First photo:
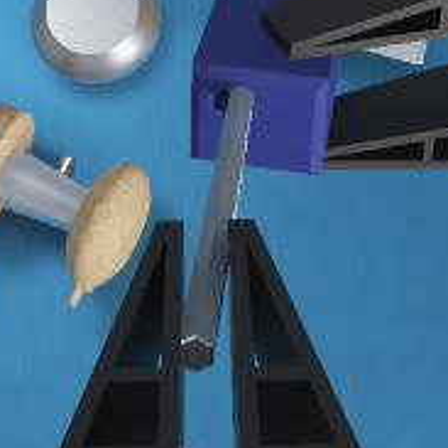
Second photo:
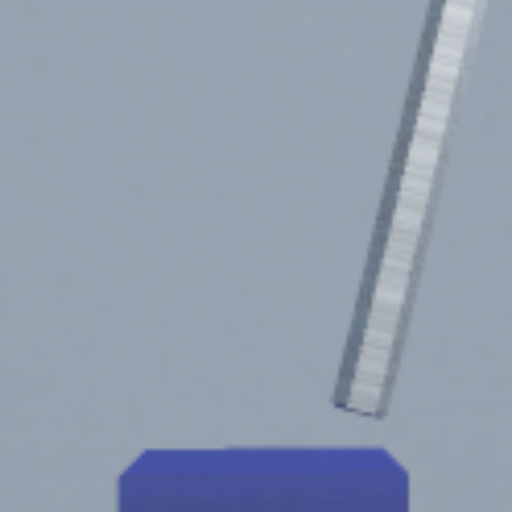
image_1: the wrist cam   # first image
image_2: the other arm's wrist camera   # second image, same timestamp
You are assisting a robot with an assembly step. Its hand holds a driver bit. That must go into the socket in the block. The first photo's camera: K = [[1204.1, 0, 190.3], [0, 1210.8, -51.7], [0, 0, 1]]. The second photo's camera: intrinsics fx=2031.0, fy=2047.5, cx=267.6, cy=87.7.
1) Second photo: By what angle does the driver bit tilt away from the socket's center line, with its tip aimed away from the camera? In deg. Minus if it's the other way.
5
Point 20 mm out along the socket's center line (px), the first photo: (201, 170)
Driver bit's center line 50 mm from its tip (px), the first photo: (219, 219)
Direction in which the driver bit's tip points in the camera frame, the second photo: [-0.24, 0.97, -0.08]
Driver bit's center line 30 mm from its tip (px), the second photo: (447, 44)
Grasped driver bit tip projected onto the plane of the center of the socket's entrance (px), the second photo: (359, 447)
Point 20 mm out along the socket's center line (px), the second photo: (309, 200)
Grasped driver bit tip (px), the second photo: (358, 412)
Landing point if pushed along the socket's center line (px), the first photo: (244, 88)
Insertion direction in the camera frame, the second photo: [0.01, 0.98, -0.18]
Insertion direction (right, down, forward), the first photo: [0.20, -0.44, 0.88]

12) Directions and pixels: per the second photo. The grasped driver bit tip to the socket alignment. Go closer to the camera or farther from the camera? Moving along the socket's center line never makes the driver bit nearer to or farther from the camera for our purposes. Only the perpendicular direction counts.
Farther

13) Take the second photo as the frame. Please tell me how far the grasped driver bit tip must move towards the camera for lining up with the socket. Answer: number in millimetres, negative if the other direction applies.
-3.5
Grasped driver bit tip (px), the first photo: (241, 96)
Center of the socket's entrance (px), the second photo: (312, 448)
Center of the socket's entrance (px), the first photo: (223, 102)

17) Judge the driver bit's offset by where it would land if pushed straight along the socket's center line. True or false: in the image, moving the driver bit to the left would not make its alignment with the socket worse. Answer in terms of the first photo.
True
